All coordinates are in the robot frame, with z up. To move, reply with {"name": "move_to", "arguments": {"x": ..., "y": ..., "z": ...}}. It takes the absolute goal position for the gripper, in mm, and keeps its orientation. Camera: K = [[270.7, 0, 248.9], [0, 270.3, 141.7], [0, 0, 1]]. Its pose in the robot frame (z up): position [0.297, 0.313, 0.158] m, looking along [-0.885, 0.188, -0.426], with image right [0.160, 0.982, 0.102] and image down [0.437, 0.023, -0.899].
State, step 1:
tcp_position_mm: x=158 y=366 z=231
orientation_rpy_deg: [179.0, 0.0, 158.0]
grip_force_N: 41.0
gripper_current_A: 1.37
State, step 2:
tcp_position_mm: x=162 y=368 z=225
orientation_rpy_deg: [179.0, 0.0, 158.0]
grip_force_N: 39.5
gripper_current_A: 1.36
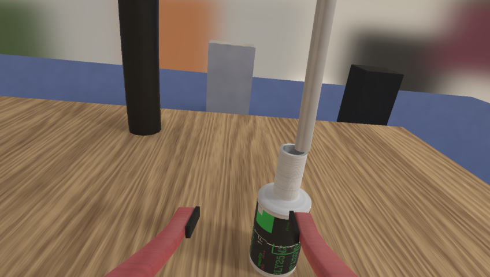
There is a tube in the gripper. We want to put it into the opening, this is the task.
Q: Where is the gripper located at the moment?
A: x=162 y=368 z=225
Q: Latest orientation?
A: [179.0, 0.0, 158.0]
